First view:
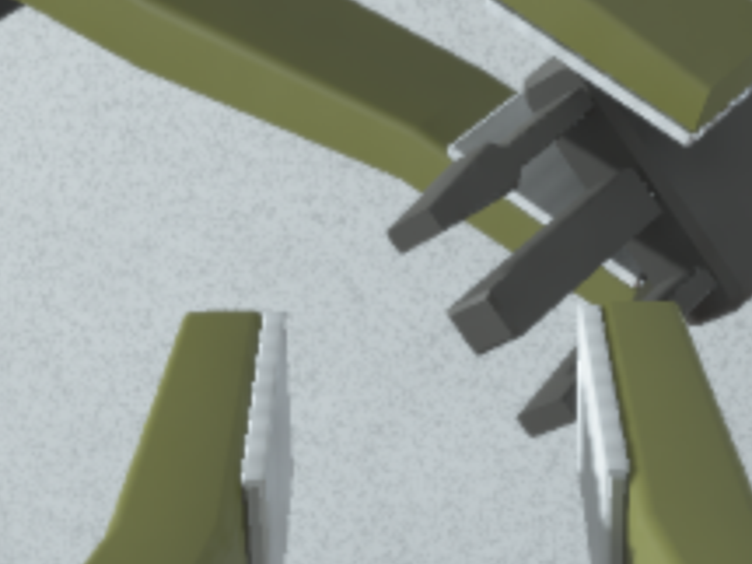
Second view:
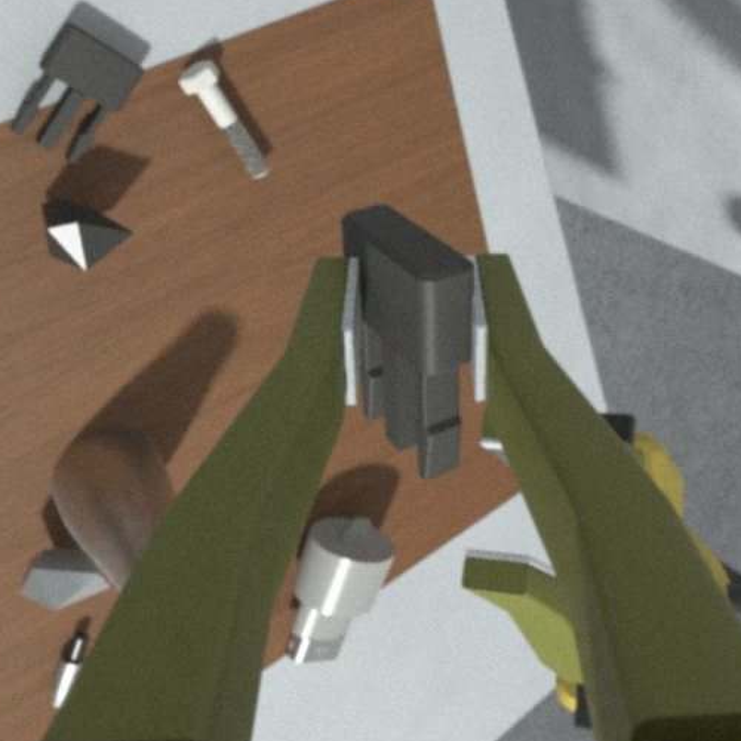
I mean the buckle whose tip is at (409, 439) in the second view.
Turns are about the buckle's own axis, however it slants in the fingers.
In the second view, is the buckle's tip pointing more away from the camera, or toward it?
Away
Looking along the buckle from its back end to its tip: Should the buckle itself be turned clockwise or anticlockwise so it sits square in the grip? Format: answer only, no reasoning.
Clockwise
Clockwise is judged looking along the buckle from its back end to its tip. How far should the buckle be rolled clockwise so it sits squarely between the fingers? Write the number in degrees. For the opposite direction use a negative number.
31
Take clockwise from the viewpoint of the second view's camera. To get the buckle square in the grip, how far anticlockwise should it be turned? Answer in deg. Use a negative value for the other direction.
-31
